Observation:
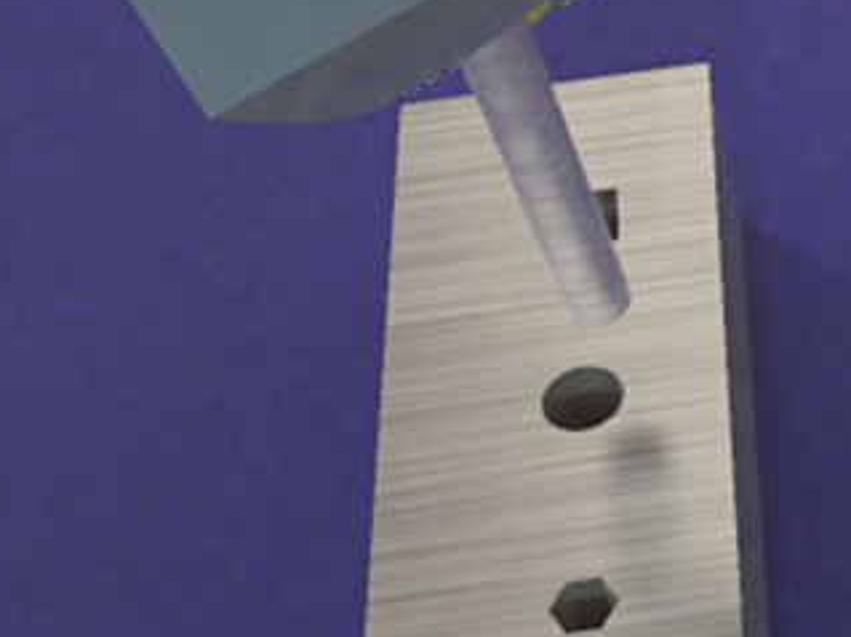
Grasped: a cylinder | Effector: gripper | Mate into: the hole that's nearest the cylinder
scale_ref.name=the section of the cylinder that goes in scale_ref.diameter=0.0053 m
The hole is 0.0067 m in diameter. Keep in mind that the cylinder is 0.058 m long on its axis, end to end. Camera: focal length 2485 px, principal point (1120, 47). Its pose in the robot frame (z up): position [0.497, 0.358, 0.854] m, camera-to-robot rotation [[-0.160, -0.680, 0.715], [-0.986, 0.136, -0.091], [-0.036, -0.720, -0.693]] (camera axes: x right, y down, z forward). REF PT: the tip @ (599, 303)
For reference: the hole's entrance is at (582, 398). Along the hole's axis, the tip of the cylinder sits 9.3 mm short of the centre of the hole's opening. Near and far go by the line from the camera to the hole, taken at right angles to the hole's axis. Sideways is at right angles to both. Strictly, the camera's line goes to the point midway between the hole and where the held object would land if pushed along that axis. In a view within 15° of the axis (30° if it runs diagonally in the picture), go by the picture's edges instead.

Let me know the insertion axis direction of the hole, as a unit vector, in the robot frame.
[0.00, 0.00, -1.00]

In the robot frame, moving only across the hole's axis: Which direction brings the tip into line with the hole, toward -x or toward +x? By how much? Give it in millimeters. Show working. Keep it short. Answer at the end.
Move to the right ≈ -3.3 mm, along [0.20, -0.98, 0.00]
Move away from the viewer ≈ -0.9 mm, along [0.98, 0.20, 0.00]
x: -3.3 × 0.2 + -0.9 × 0.98 = -1.5 mm
=> 1.5 mm -x

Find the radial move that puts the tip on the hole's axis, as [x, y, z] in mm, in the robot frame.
[-1.5, 3.0, 0.0]

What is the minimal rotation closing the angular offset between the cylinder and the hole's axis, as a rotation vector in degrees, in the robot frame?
[4, 1, 0]

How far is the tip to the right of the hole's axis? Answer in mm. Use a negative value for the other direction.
3.3

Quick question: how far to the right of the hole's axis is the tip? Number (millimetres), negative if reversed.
3.3

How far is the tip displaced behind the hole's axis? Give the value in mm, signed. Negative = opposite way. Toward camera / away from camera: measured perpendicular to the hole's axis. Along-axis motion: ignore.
0.9
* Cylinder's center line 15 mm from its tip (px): (548, 177)
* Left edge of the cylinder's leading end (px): (566, 315)
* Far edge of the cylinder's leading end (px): (592, 280)
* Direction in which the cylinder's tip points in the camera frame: [0.10, 0.70, 0.71]
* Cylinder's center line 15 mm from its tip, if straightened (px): (562, 172)
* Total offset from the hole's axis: 3.4 mm
